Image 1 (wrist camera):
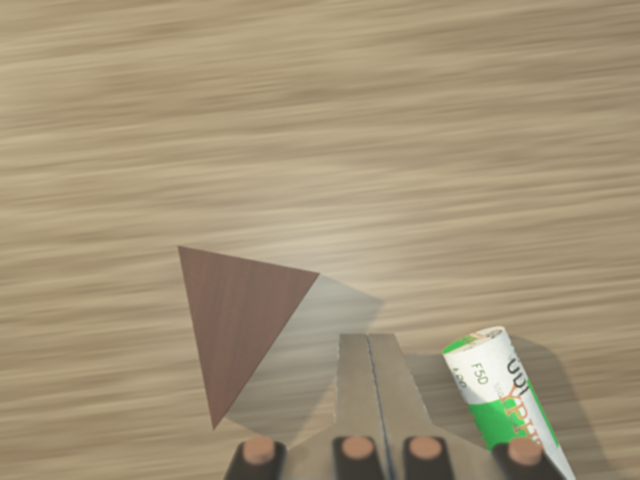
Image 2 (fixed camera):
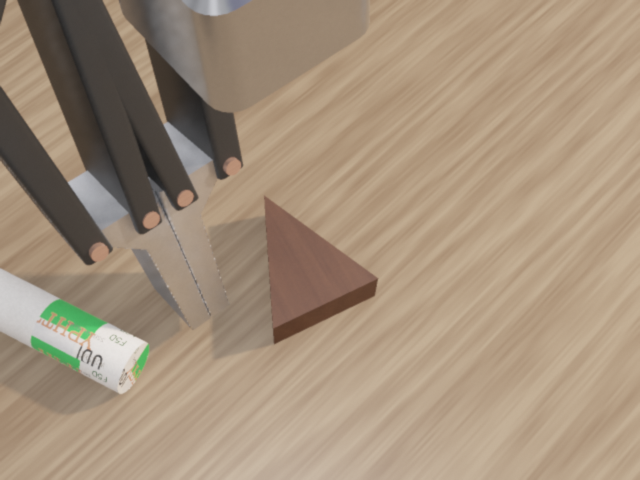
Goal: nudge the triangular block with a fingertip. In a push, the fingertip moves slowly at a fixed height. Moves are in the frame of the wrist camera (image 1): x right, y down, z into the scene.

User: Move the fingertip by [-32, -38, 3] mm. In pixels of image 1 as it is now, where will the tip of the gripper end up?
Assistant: [239, 223]

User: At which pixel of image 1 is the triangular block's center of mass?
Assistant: [240, 313]

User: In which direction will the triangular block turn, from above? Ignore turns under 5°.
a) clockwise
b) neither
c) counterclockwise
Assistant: c

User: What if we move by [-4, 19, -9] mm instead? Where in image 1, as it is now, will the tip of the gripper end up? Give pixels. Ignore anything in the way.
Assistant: [353, 469]

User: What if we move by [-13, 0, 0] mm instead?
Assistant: [313, 376]

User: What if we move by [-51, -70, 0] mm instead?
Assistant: [159, 92]

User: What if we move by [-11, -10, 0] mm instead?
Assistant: [319, 334]
